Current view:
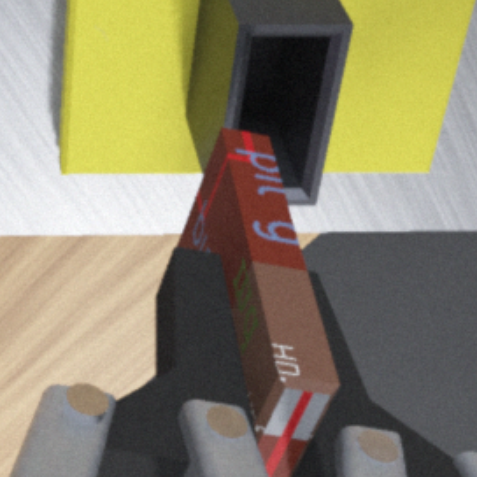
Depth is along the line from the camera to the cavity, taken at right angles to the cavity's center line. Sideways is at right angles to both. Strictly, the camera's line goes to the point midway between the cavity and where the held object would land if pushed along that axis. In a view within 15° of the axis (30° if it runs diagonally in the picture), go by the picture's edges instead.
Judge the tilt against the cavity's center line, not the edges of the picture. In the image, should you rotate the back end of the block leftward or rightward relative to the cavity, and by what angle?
Rightward, 3°

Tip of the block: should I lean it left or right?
Left.

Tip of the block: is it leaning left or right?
Right.

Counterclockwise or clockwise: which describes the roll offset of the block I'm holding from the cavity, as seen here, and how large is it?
Clockwise, 11°.

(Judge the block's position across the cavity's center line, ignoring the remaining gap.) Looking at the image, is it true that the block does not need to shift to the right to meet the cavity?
No

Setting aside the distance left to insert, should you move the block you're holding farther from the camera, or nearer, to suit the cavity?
Nearer

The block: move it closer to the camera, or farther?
Closer

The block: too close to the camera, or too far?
Too far
